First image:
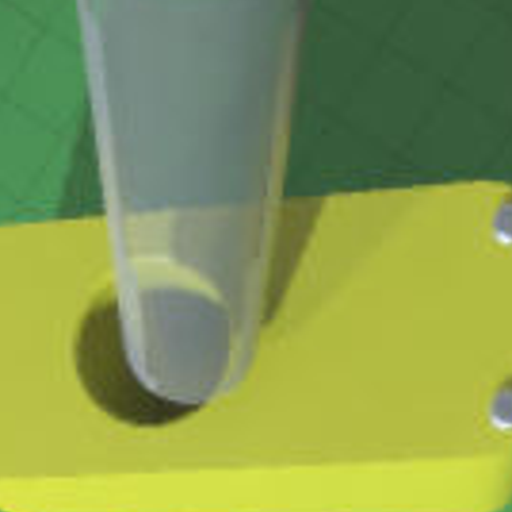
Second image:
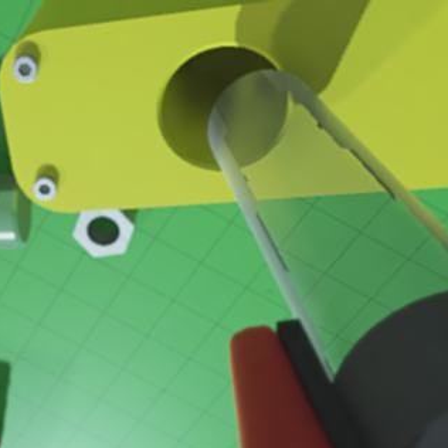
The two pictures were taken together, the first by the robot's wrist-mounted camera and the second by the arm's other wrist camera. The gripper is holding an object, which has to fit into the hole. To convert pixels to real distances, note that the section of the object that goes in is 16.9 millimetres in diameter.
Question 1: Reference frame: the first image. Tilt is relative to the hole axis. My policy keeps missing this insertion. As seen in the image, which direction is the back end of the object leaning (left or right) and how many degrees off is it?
Right, 12 degrees
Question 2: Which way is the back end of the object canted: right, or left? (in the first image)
It's canted right.
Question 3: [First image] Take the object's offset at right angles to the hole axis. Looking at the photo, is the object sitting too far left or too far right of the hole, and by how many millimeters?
Too far right, 6.0 mm
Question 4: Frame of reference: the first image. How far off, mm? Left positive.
-6.0 mm
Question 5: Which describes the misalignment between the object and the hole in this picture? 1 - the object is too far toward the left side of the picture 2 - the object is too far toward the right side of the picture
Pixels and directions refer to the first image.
2
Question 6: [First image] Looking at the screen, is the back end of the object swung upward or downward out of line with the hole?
upward
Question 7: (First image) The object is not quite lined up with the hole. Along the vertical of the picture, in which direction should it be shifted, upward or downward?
Upward
